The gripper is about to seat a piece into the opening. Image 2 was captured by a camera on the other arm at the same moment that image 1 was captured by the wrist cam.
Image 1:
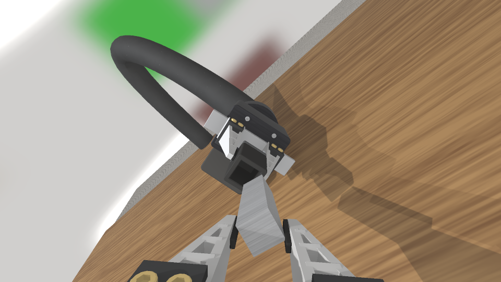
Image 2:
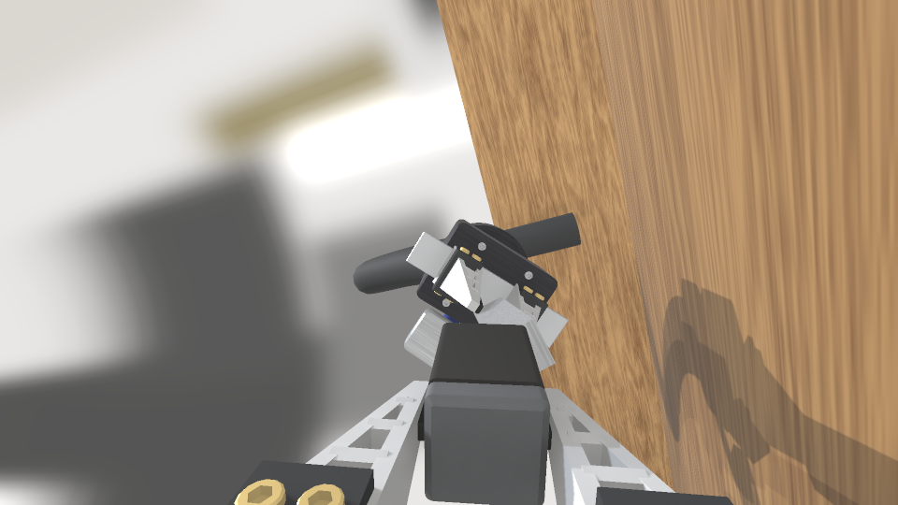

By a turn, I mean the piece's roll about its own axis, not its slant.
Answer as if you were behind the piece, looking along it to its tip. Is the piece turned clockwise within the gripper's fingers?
no
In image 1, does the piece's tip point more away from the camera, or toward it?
away
